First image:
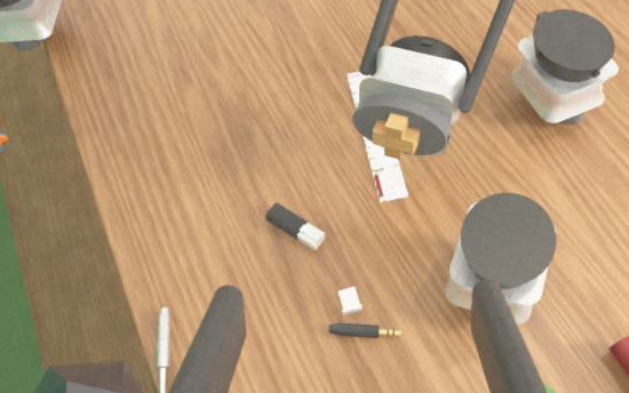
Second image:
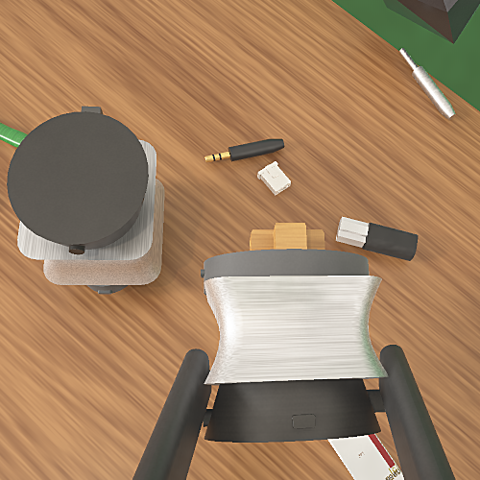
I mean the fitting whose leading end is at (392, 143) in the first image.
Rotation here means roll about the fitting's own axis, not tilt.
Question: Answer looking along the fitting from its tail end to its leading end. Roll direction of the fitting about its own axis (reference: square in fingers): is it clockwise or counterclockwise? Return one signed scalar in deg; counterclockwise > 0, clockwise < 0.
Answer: -9
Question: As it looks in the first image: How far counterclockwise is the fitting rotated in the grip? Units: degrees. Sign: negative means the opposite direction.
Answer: 9
